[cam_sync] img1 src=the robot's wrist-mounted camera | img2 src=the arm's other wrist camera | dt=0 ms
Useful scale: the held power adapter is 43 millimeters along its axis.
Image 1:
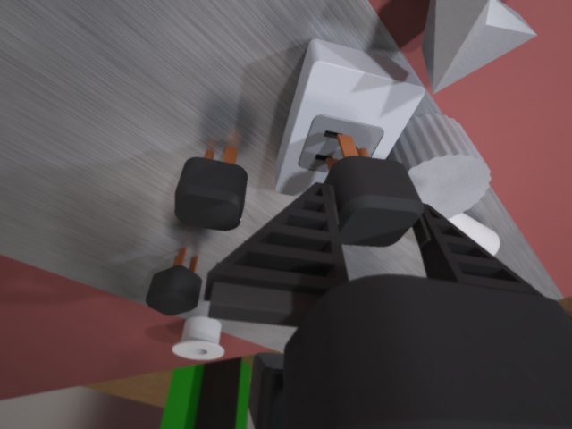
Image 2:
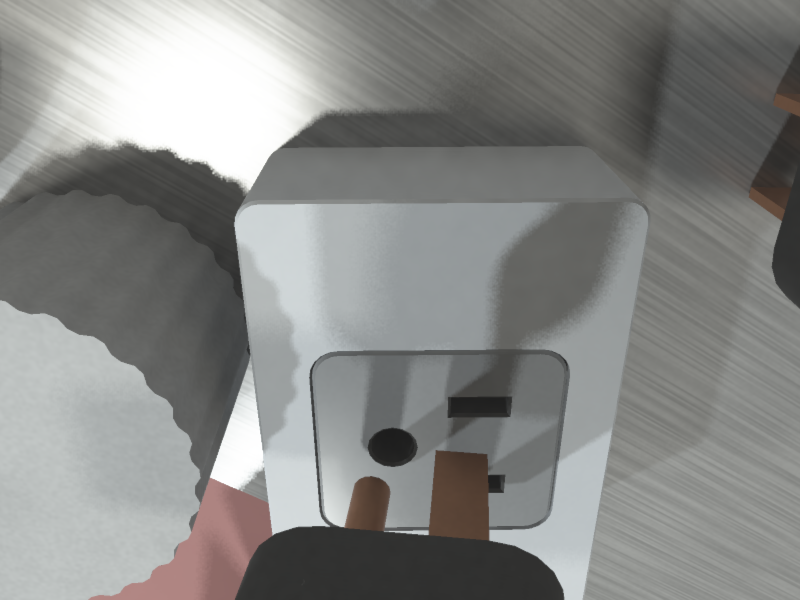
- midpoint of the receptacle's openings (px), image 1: (339, 149)
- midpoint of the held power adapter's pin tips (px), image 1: (349, 149)
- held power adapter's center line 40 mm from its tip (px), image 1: (374, 223)
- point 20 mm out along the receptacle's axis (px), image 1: (344, 179)
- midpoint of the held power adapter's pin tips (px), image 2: (418, 492)
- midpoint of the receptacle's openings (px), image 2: (437, 447)
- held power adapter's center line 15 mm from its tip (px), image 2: (407, 587)
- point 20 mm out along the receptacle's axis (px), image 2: (449, 572)
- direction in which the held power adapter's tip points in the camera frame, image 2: [0.10, -0.43, 0.90]
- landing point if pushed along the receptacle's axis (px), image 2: (417, 469)
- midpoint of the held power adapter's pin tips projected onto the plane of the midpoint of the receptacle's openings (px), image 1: (347, 143)
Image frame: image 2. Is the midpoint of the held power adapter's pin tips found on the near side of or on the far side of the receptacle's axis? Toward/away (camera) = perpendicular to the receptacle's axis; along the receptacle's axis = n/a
far side
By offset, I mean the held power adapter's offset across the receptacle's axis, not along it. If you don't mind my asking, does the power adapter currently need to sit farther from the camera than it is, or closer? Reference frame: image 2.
closer
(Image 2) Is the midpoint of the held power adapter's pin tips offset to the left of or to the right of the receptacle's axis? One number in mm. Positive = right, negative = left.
-3
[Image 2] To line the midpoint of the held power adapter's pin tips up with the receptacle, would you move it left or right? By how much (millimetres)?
right, 3 mm
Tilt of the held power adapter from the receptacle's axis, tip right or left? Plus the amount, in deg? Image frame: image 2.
right, 6.2°
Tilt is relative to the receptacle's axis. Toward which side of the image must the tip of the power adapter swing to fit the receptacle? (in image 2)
Left
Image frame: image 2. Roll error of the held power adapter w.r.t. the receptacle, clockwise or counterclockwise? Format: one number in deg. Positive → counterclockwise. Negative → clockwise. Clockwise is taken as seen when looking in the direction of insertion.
-1.0
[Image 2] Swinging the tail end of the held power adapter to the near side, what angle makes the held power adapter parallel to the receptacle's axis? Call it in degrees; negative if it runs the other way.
-2.3
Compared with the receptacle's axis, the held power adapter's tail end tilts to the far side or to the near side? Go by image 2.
near side
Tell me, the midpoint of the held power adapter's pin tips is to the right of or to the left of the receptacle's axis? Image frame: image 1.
right
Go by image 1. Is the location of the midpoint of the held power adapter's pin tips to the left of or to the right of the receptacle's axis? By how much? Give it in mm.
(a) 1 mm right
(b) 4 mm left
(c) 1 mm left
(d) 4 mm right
d
